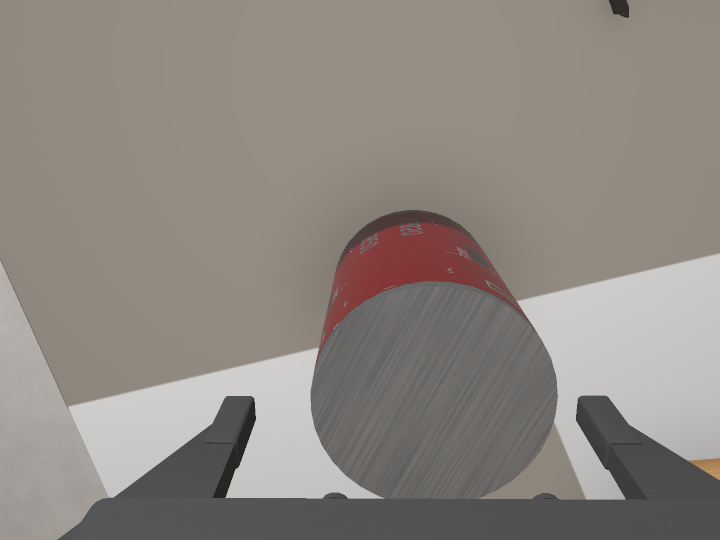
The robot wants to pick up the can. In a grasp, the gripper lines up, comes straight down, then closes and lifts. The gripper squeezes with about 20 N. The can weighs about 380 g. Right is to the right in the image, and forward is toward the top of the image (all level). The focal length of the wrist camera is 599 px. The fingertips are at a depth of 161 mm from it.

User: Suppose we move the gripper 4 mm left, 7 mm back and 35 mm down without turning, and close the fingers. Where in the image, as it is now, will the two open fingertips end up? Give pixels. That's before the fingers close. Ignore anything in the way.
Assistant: [266, 373] and [528, 372]

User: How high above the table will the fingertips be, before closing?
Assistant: 92 mm

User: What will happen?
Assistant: A finger hits the can on the way in.
